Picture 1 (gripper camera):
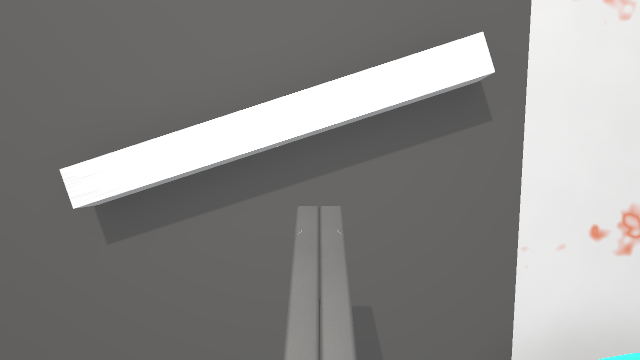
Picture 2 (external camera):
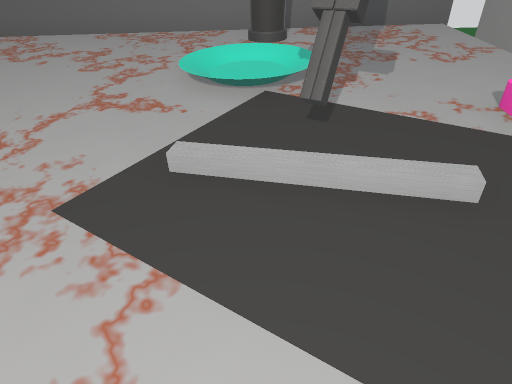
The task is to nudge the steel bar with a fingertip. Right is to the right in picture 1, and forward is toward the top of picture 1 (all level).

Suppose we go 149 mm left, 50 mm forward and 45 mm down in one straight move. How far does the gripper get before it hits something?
About 89 mm
